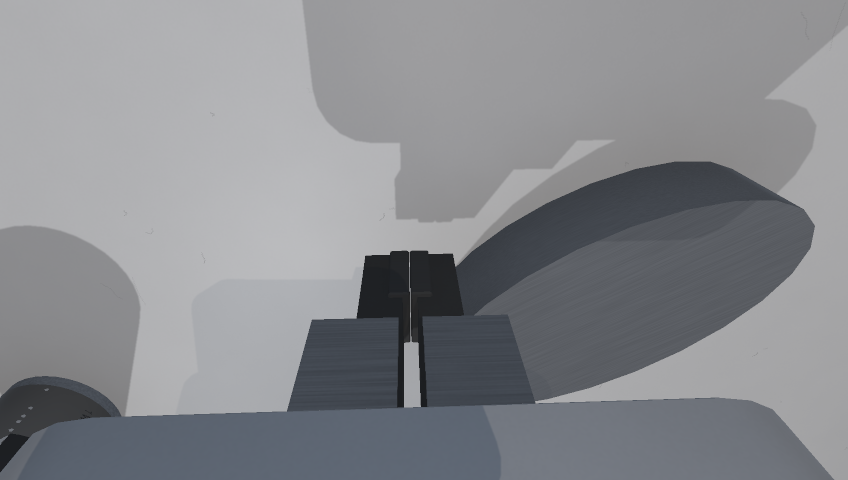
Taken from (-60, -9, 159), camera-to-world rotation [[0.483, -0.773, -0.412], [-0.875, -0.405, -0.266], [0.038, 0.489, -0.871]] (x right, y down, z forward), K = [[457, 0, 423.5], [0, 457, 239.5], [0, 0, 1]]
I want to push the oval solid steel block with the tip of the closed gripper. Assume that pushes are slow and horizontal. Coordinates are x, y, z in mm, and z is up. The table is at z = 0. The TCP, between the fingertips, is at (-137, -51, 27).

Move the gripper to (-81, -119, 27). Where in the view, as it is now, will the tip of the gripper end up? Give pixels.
(668, 228)

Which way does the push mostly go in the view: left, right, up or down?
right

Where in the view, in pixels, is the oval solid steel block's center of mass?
(590, 286)

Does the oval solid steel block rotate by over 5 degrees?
Yes.

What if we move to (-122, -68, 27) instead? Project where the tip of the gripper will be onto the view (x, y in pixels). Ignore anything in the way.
(473, 261)

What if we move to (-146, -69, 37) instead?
(445, 330)
